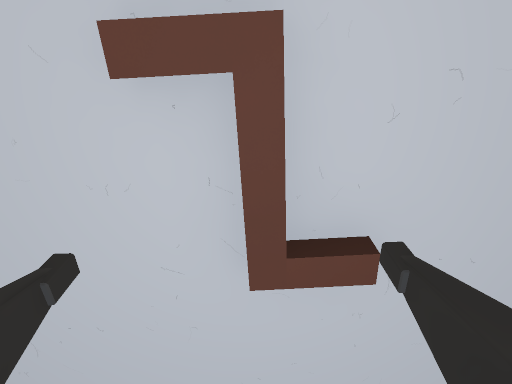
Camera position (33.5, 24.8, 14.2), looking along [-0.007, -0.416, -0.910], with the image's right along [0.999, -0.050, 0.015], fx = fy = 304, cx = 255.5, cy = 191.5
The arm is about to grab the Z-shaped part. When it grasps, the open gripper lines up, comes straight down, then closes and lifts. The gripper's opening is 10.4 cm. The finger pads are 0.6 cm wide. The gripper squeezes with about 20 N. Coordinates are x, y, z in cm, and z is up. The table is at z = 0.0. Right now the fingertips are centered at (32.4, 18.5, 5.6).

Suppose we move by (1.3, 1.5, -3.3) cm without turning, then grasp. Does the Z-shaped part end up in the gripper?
No
